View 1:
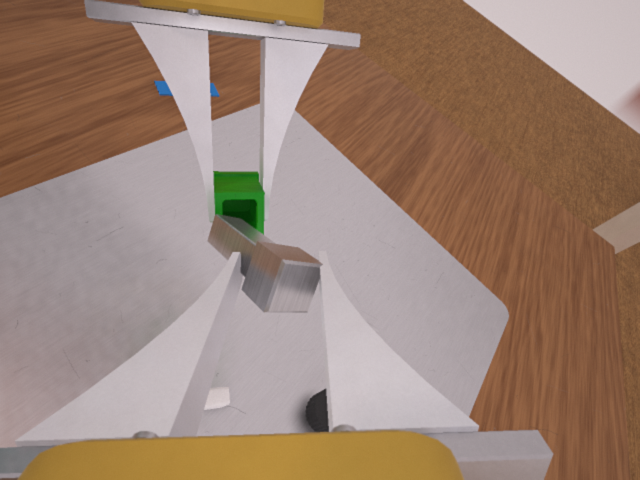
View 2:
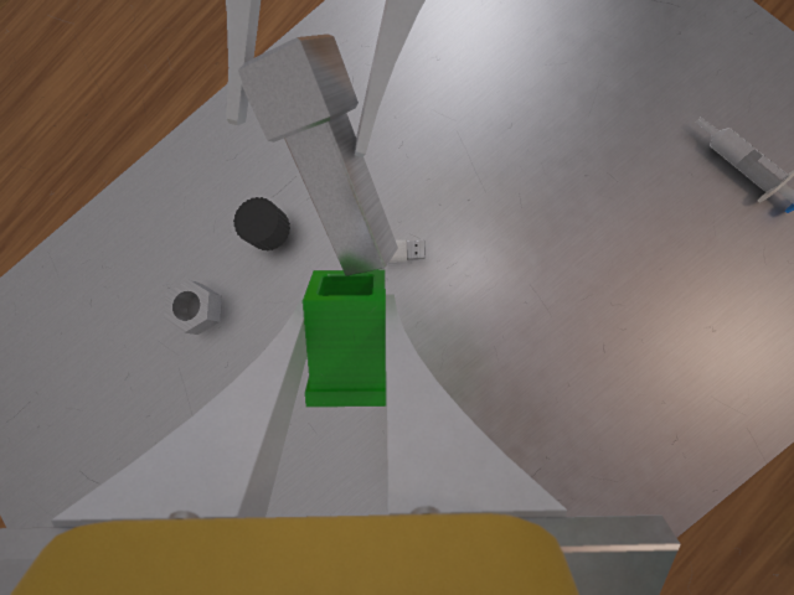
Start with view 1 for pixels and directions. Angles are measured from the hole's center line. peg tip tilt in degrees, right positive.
-20
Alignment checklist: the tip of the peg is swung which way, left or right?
left
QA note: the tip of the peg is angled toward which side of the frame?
Left
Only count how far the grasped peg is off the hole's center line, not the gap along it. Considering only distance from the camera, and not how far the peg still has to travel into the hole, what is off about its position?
It is too far from the camera
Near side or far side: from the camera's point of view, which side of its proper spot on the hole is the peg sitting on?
Far side
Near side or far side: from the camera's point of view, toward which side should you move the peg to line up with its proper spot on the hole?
Near side
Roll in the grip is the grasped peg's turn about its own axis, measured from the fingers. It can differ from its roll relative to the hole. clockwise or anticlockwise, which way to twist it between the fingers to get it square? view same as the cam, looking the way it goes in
anticlockwise
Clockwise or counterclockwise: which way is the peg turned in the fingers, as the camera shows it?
clockwise
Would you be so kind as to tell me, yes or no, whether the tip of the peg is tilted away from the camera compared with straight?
No
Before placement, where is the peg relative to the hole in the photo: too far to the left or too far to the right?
It's too far to the left.
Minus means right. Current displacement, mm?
8.6 mm
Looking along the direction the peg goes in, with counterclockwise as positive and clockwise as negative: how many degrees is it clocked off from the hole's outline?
-19°
